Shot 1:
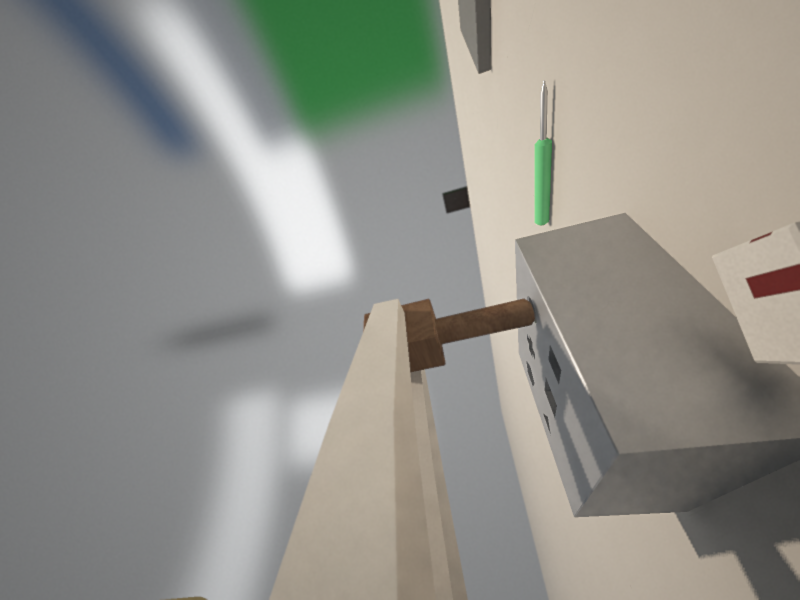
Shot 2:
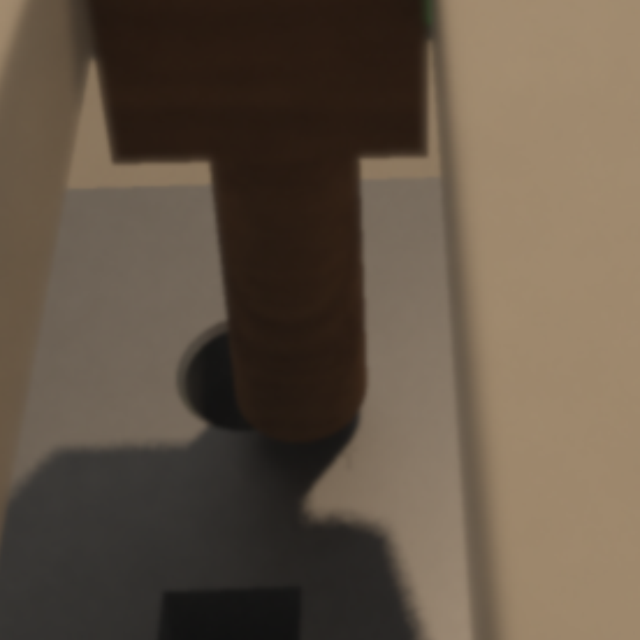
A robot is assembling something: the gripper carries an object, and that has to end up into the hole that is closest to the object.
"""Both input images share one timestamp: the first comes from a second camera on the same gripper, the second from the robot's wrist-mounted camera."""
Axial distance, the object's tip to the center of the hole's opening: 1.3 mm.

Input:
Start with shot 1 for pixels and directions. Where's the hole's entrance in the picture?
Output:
(531, 310)
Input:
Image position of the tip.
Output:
(530, 311)
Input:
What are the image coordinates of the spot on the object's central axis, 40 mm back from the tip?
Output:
(422, 335)
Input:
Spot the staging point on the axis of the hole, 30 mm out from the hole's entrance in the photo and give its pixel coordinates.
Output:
(452, 325)
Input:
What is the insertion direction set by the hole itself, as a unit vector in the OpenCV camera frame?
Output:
[0.96, -0.21, -0.21]
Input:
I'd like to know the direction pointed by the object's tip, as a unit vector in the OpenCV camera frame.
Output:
[0.96, -0.24, -0.17]
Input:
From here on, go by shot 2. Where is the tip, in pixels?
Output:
(302, 395)
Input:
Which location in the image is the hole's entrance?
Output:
(249, 370)
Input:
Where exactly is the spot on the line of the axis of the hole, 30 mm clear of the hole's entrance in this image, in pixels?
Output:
(216, 72)
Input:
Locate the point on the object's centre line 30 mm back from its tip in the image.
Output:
(281, 105)
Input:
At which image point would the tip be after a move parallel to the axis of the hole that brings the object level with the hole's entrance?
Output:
(303, 406)
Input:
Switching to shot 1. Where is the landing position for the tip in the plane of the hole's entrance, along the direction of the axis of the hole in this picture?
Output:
(534, 310)
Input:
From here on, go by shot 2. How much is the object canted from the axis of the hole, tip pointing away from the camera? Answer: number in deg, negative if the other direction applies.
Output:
3
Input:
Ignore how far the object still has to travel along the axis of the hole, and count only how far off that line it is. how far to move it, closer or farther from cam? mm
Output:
farther, 4.1 mm
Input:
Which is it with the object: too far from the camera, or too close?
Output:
Too close to the camera, 4.1 mm.
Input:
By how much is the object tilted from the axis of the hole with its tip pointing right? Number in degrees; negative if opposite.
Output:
0
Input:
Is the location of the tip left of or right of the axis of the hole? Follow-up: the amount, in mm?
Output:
Right, 3.9 mm
